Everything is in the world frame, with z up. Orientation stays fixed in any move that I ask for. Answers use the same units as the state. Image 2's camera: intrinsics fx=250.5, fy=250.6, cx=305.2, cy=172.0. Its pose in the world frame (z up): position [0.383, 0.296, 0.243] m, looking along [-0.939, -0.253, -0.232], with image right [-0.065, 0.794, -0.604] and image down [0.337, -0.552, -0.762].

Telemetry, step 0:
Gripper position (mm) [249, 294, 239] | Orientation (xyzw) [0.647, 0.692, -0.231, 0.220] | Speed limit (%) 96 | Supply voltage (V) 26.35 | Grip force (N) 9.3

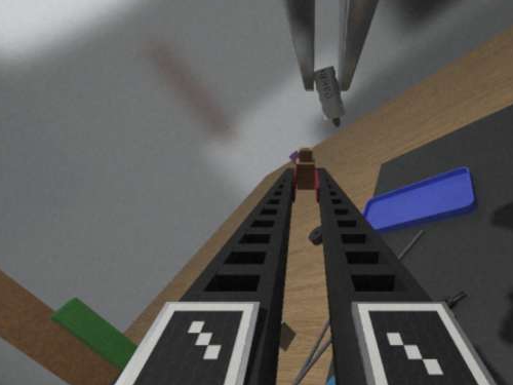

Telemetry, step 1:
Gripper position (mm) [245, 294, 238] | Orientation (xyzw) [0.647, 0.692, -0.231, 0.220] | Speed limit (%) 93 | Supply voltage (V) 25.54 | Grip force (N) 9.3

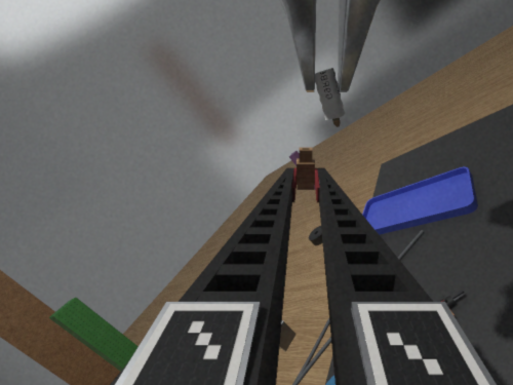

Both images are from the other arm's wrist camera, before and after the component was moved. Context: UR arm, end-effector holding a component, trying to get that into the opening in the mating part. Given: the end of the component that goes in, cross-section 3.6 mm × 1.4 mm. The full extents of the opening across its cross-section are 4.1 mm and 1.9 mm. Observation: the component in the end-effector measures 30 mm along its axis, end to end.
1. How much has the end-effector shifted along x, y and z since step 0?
[-4, 0, -1]
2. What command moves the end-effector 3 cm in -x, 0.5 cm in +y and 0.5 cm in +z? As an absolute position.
[215, 299, 243]
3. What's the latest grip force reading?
9.3 N
